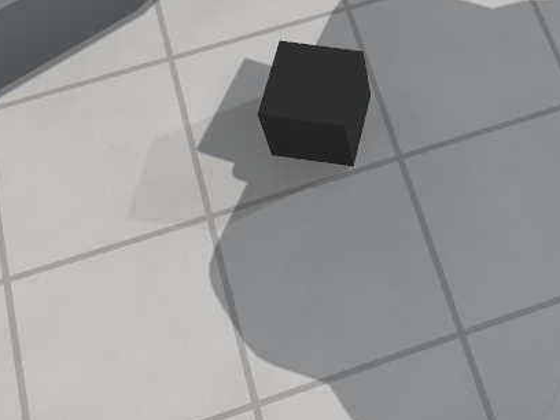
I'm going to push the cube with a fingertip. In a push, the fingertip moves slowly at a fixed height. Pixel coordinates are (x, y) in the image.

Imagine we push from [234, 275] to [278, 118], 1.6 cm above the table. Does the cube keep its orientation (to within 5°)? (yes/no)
no
